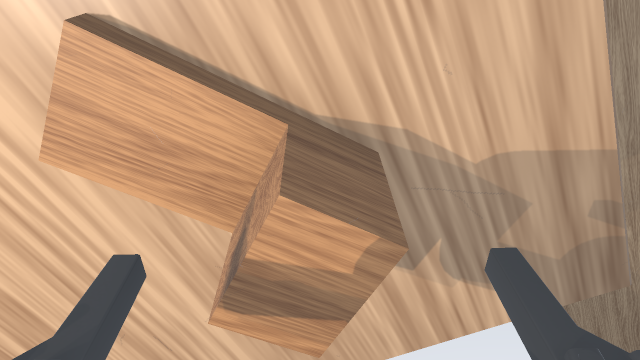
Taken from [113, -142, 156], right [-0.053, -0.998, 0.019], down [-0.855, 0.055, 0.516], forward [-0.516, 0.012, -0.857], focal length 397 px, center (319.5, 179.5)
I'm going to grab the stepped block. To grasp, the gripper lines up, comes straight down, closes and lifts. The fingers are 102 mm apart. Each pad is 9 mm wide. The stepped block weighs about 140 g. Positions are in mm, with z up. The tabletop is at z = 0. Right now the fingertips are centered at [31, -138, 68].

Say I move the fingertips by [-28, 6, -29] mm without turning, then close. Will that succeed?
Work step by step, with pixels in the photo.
Open fingertips: [175, 269] and [433, 264]
Their height above the table: 39 mm
Way in: clear.
The fingers overlap it by 25 mm from their tips.
Width at the pads: 50 mm
Once gripped, the pads press on it about 10° from head-on.
Weight: about 140 g
Center of mass: [260, 198], 25 mm horizontally from the middle of where it's gripped
The pads can hold that.
Answer: Yes
